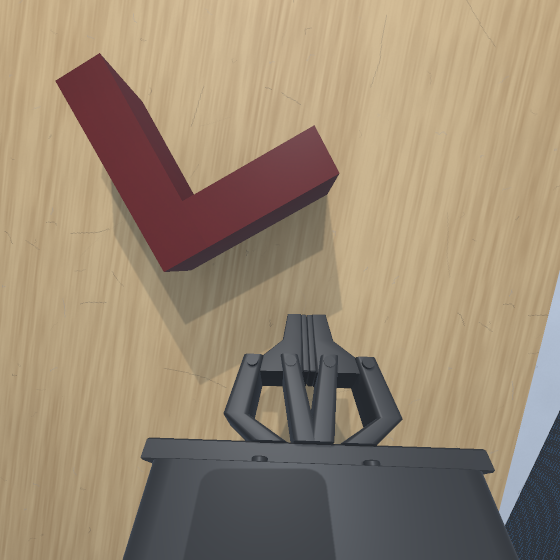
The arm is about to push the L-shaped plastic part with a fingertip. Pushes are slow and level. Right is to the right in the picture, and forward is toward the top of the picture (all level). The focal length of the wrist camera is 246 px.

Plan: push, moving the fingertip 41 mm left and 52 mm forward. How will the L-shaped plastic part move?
It slides along with almost no turn.
